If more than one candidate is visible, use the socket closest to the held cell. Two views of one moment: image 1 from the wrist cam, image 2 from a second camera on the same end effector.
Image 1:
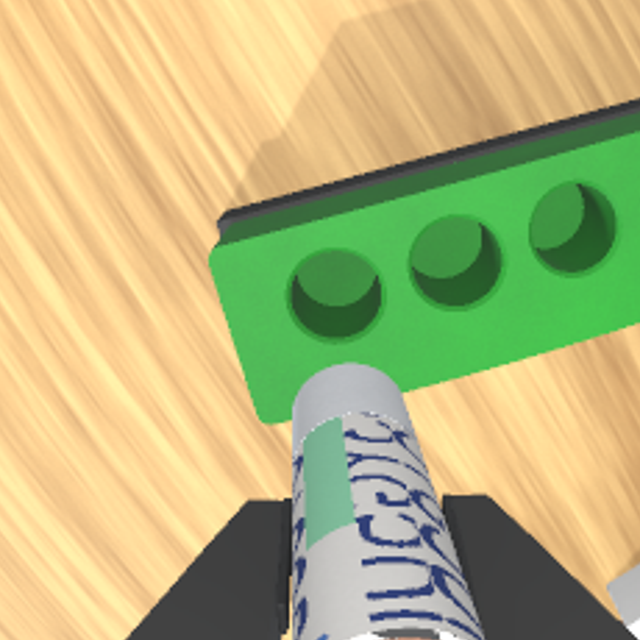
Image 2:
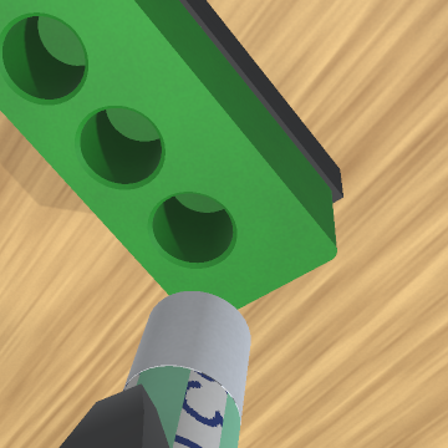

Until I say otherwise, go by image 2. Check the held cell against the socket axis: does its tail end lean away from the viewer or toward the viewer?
toward
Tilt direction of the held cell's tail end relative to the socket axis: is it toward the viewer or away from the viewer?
toward
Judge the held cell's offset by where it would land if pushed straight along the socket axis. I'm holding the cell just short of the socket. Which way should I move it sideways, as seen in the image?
Left.
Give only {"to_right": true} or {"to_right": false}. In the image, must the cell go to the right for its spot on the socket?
{"to_right": false}
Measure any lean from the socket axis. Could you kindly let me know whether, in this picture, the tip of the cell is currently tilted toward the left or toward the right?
The tip is tilted toward the right.
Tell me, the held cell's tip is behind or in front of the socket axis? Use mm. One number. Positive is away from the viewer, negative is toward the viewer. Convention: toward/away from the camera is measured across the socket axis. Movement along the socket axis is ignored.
-6.3
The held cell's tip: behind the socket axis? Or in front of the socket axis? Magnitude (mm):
6.3 mm in front
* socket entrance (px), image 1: (336, 296)
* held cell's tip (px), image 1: (348, 415)
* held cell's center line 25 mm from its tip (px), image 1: (361, 491)
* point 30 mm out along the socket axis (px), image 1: (336, 344)
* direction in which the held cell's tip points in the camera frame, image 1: [-0.05, -0.11, 0.99]
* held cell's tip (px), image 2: (198, 333)
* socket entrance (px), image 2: (191, 231)
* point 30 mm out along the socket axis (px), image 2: (171, 313)
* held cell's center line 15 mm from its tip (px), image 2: (184, 393)
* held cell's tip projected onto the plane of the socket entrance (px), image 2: (221, 214)
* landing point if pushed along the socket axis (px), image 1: (346, 334)
